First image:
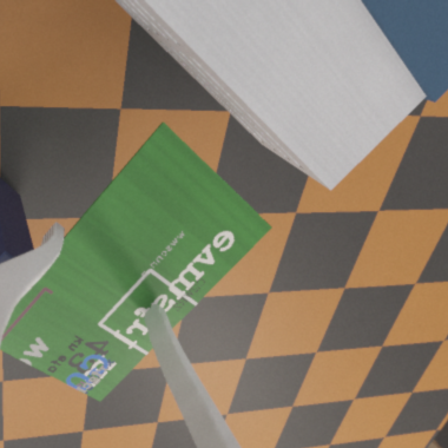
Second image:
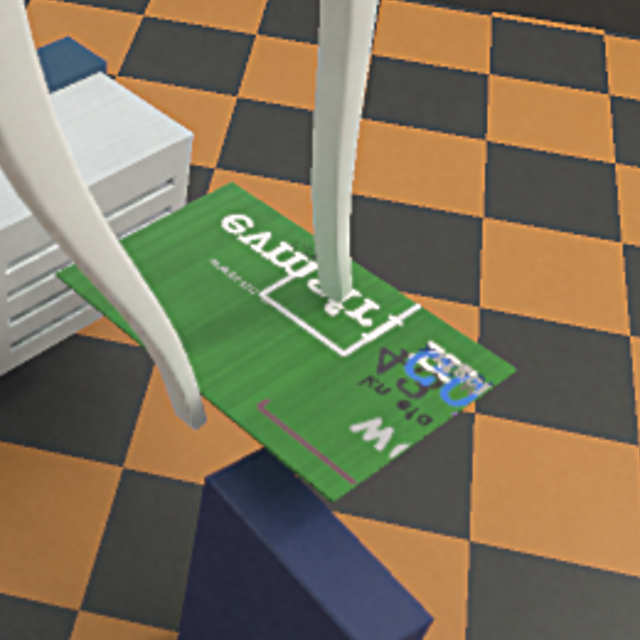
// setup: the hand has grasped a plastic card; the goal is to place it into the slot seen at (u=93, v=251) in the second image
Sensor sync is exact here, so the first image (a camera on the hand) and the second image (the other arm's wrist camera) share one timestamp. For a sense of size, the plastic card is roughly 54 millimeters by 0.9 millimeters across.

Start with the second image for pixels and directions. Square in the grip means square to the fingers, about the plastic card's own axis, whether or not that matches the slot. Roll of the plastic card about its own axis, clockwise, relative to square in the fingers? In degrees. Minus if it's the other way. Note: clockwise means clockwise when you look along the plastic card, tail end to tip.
16.7
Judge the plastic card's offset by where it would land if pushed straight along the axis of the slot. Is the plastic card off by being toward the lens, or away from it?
Toward the lens, 14 mm.
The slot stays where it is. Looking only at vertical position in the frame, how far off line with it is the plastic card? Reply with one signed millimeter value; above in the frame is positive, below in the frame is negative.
+12 mm
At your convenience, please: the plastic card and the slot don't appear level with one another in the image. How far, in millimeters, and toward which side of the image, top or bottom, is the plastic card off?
Toward the top, 12 mm
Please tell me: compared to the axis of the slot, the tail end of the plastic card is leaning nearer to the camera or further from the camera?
nearer
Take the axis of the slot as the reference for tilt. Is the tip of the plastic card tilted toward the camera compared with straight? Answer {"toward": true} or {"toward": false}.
{"toward": false}
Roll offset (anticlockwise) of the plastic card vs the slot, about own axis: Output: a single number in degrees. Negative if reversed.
1.8
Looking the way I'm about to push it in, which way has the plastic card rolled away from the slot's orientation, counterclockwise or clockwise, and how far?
Counterclockwise, 1.8°.
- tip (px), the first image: (222, 178)
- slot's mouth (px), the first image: (238, 110)
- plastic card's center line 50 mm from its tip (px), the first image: (112, 297)
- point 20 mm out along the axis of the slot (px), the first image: (195, 159)
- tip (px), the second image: (147, 226)
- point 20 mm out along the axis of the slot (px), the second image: (145, 292)
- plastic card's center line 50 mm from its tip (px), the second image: (298, 337)
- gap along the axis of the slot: 19 mm
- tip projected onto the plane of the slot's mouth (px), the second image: (94, 187)
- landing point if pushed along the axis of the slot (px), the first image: (268, 128)
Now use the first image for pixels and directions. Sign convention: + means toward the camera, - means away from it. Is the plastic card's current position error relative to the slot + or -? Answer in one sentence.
The error is +.
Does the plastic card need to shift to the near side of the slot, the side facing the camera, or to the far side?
far
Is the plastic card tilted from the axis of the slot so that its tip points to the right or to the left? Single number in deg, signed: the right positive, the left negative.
0.5
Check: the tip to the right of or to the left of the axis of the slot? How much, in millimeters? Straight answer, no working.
right, 10 mm
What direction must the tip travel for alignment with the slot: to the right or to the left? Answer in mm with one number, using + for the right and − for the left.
-10
